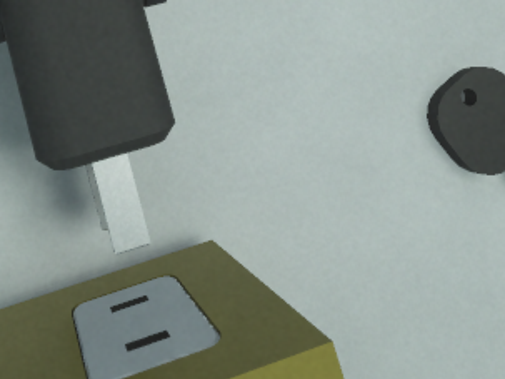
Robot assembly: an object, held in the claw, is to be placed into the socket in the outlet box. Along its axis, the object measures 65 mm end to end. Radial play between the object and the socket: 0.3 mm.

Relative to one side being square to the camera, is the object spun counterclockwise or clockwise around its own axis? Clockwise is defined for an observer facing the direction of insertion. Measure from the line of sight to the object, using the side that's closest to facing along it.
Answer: counterclockwise

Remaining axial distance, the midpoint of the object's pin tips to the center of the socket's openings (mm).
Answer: 11 mm

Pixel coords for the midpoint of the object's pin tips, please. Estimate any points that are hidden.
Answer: (124,236)

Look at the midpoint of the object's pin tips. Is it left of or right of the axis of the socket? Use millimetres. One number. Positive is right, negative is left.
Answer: +2

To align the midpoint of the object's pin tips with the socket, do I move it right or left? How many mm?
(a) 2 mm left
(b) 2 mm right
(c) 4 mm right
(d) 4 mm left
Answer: a

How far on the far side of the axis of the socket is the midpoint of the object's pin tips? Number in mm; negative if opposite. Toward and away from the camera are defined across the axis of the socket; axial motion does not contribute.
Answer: +7

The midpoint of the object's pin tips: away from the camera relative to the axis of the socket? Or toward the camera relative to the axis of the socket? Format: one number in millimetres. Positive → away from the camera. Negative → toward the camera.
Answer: +7

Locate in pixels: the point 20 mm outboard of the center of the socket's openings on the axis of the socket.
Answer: (105,201)

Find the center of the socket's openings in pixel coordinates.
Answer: (137,320)

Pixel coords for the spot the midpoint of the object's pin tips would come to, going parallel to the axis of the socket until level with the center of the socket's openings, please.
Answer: (141,299)

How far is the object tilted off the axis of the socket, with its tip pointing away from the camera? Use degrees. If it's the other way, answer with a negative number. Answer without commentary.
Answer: +0.5

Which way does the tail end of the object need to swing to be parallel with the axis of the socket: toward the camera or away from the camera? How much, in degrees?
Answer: away, 0.5°

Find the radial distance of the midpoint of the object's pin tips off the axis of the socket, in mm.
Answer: 7 mm
